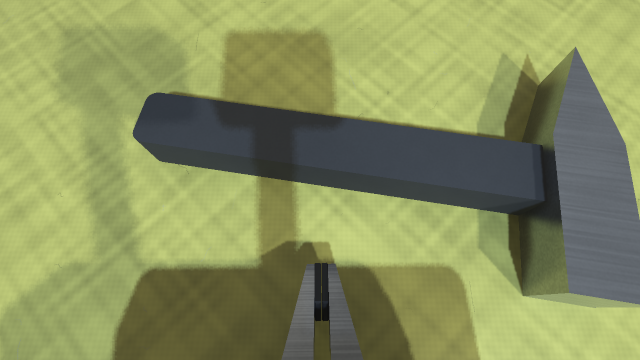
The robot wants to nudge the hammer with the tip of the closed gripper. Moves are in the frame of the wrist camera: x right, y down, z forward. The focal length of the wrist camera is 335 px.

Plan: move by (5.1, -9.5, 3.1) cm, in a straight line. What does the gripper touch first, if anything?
The hammer

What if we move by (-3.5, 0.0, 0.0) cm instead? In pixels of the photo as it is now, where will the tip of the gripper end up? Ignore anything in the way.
(221, 271)

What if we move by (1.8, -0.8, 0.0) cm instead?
(373, 247)

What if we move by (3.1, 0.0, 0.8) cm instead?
(404, 265)

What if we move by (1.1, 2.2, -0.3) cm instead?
(353, 339)
